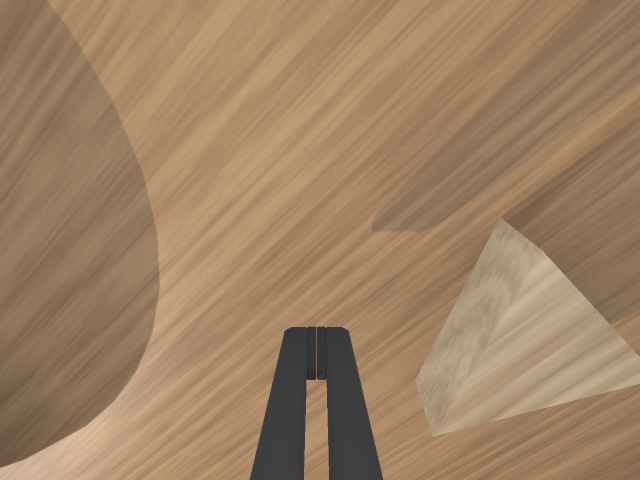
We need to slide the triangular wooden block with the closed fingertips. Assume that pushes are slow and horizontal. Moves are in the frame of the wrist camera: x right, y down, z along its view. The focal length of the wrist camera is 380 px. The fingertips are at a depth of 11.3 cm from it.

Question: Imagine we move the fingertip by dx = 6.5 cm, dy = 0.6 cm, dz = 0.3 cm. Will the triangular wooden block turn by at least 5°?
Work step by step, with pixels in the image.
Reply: The push goes from (316, 331) to (527, 348).
In the image, it goes mostly right.
The center of mass is at (521, 336). Projected to the push's height, it's at (533, 352).
The push's line passes through the center of mass.
Pushing right, through the center of mass, slides it with almost no turn.
Answer: No.

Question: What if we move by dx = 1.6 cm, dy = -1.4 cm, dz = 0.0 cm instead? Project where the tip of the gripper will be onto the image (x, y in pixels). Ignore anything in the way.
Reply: (370, 285)

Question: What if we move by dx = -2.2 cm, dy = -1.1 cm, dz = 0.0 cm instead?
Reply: (243, 294)

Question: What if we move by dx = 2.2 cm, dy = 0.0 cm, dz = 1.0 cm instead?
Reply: (383, 324)

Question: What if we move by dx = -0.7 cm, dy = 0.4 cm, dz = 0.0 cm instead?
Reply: (292, 345)

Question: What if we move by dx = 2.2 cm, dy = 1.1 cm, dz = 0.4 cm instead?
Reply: (388, 364)
